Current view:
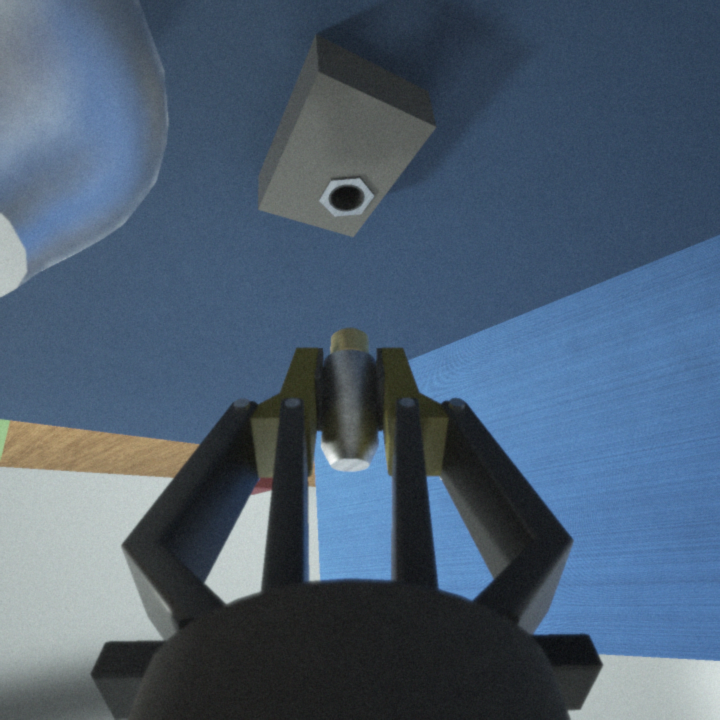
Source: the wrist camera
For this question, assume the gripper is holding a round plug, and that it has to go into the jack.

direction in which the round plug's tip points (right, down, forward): [-0.01, -0.84, 0.53]
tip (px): (349, 335)

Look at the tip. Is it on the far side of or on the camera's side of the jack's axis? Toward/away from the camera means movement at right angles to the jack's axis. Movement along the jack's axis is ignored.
camera's side

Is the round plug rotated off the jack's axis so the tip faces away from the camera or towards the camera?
away

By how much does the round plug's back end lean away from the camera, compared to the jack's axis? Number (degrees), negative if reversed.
-9
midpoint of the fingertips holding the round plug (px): (349, 373)
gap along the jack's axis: 80.3 mm
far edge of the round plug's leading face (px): (350, 342)
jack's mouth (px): (346, 198)
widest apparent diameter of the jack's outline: 31 px
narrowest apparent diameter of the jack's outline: 23 px

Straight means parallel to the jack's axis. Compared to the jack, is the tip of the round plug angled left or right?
Right.

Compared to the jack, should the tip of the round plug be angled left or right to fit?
Left.
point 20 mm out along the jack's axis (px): (349, 229)
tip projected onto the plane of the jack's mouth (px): (337, 189)

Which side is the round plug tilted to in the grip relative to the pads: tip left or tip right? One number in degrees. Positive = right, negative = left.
0
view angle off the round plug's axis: 54°
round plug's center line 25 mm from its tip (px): (349, 388)
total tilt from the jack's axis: 9°
